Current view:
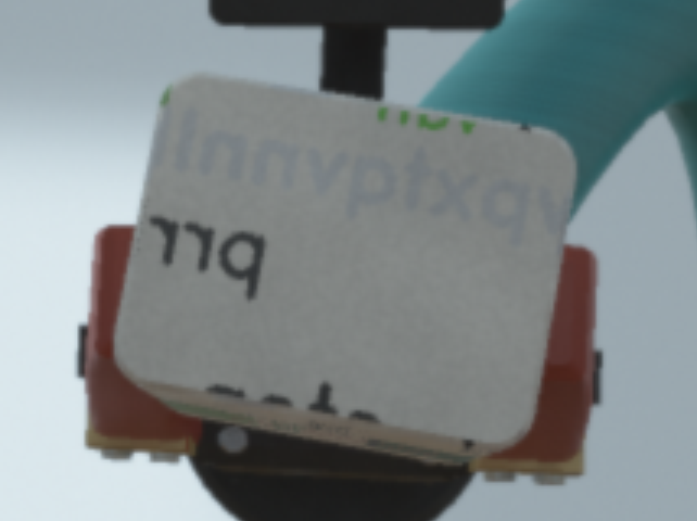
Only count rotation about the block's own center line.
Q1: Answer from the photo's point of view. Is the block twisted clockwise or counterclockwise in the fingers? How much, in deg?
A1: clockwise, 7°
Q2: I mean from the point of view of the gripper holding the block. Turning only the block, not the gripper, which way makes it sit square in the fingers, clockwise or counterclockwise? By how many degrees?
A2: clockwise, 7°
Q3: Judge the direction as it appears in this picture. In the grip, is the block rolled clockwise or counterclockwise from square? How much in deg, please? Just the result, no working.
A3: clockwise, 7°
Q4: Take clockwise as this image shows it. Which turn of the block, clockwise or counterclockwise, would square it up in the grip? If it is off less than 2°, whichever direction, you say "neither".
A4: counterclockwise
